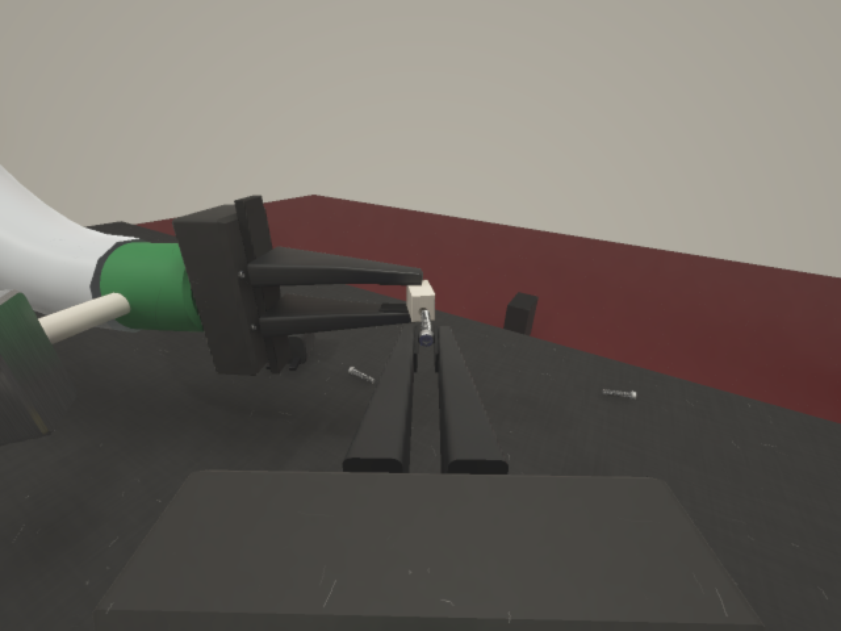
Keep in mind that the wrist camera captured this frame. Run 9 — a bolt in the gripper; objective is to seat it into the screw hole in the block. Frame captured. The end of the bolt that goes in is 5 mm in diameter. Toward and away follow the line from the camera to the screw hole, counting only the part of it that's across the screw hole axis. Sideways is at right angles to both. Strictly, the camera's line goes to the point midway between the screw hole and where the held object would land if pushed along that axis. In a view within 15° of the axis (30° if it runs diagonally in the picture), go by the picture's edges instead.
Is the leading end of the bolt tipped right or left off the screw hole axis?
Right

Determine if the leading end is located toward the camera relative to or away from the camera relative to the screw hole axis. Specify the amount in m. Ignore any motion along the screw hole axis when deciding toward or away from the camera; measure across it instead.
Toward, 0.0020 m

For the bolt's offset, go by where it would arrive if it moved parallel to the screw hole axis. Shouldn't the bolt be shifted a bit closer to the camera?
No
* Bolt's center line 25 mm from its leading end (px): (426, 336)
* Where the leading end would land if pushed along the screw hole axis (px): (423, 308)
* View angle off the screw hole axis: 27°
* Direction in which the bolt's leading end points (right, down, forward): [0.00, -0.44, 0.90]

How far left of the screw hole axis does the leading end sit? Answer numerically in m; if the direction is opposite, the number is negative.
-0.0008
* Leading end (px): (425, 313)
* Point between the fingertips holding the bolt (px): (426, 333)
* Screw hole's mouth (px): (423, 311)
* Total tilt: 10°
